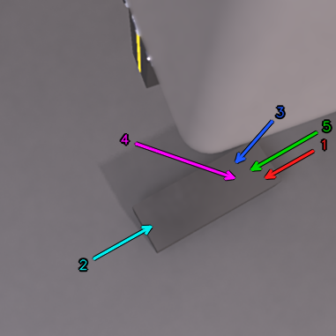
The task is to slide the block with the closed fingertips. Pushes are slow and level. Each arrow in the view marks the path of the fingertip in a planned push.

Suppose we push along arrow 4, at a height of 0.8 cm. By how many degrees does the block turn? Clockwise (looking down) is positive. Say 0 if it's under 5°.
22
